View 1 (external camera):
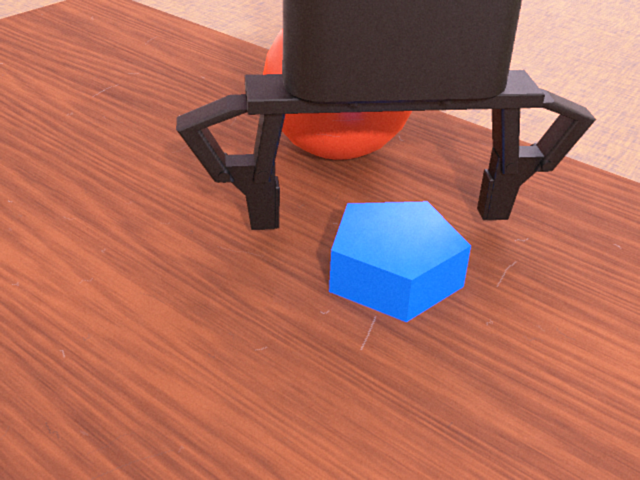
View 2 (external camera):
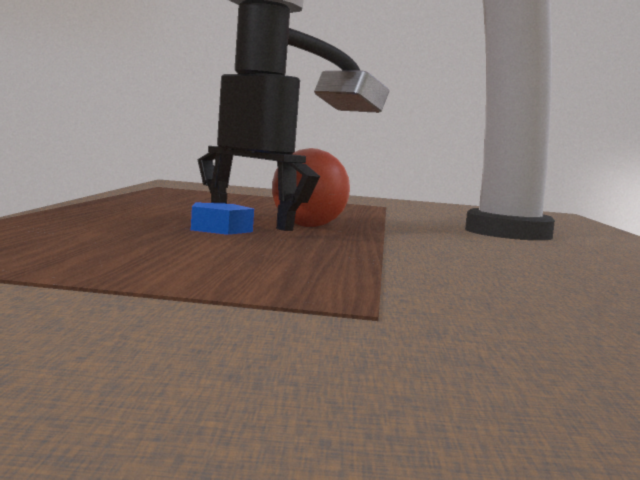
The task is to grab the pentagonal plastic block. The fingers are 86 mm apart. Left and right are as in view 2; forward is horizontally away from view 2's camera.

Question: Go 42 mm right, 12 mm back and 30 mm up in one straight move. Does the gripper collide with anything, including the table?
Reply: No.
